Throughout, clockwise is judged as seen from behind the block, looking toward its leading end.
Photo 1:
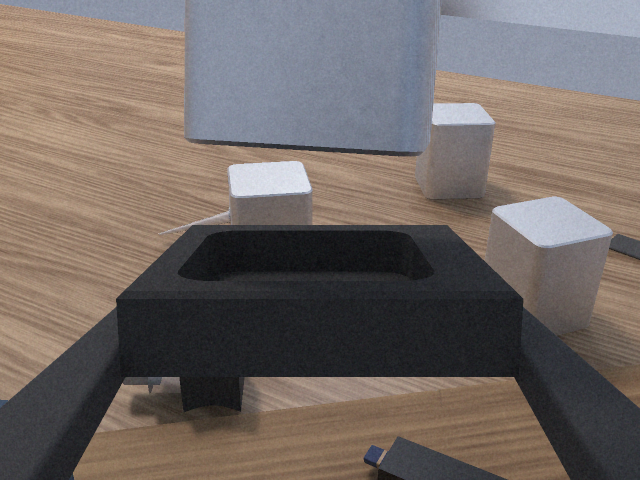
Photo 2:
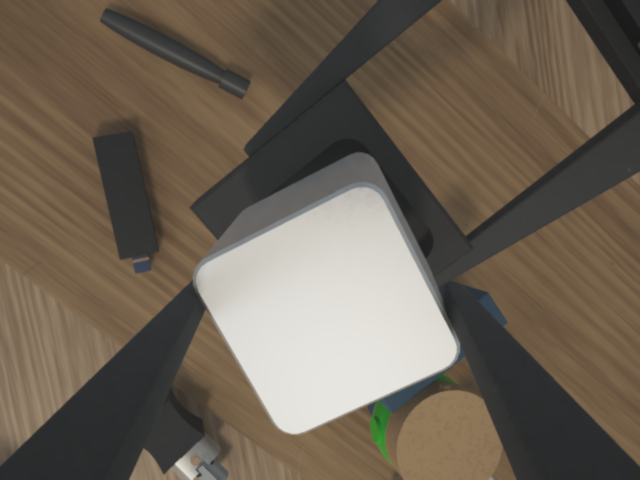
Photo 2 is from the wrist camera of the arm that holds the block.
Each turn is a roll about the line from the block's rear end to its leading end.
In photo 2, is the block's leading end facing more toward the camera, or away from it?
away

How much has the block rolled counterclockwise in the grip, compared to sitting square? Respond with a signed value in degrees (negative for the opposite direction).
28

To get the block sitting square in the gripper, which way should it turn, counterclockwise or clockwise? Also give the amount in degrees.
28° clockwise
